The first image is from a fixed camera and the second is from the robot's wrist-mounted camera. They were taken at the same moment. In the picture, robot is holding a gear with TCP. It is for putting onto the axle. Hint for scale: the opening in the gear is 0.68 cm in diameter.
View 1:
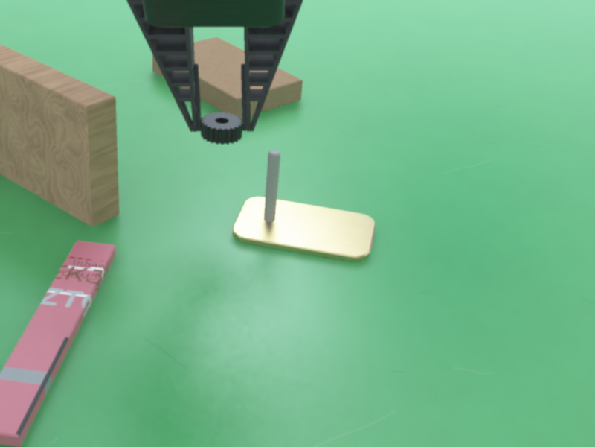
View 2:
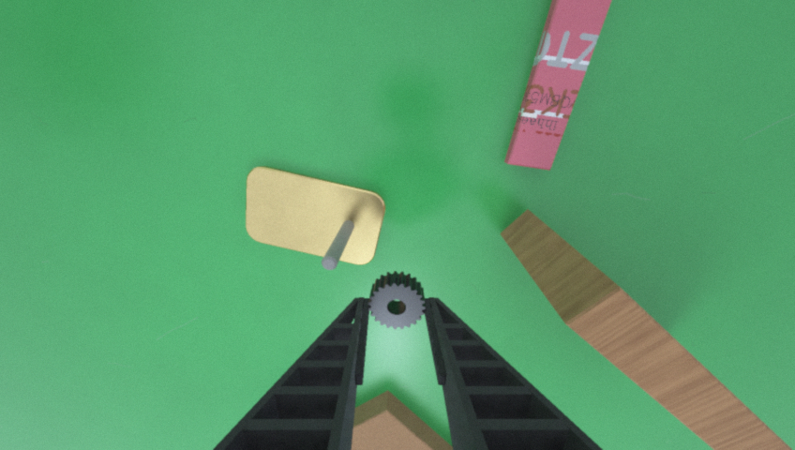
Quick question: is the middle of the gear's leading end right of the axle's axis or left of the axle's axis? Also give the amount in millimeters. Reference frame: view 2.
right, 27.8 mm

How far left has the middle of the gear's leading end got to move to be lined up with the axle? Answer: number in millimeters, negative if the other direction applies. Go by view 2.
27.8

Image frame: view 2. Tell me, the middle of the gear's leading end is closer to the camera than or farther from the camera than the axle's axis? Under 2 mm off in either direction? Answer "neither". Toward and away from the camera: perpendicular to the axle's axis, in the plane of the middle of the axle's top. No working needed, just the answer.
farther

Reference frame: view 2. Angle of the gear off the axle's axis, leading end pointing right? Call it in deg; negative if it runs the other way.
-0.4

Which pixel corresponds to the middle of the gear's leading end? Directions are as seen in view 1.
(221,135)

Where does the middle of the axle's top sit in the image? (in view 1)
(274,152)

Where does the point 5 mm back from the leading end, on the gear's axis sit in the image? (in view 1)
(221,126)

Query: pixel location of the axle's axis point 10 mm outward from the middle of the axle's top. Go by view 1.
(276,133)

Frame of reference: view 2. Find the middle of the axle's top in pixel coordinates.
(328,264)

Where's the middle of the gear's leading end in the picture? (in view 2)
(397,293)

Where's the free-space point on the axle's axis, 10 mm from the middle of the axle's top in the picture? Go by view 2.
(321,279)

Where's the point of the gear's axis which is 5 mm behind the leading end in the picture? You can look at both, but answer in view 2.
(396,302)

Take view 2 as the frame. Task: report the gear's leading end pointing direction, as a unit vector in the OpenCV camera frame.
[0.07, -0.40, 0.91]

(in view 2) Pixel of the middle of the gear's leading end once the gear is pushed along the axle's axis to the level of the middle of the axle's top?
(397,290)

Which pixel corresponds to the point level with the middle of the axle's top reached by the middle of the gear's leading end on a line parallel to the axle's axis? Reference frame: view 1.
(221,139)
